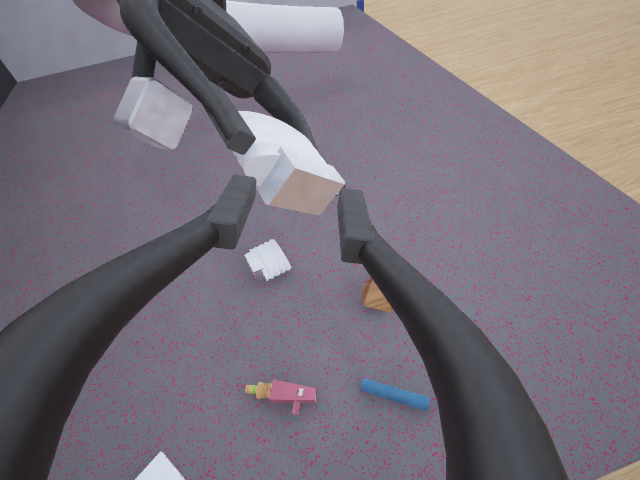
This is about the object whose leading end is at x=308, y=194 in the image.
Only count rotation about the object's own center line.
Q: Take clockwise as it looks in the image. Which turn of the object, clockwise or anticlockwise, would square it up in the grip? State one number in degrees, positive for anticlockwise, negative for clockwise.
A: -6.7
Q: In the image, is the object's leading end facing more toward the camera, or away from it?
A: Toward
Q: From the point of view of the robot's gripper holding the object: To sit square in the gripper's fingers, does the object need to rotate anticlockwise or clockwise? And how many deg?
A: Anticlockwise, 6.7 degrees
